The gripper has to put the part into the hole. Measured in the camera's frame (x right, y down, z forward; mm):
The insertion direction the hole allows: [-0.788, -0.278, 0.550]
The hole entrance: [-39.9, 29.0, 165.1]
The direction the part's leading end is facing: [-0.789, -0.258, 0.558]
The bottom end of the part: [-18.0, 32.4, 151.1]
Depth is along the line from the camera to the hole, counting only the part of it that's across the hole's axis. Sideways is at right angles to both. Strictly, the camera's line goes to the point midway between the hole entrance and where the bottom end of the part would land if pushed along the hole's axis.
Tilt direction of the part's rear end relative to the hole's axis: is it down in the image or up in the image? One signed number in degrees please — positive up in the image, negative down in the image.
1

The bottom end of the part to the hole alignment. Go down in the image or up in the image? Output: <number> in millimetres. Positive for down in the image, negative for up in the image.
3.9

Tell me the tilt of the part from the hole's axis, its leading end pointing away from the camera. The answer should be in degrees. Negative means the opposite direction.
1
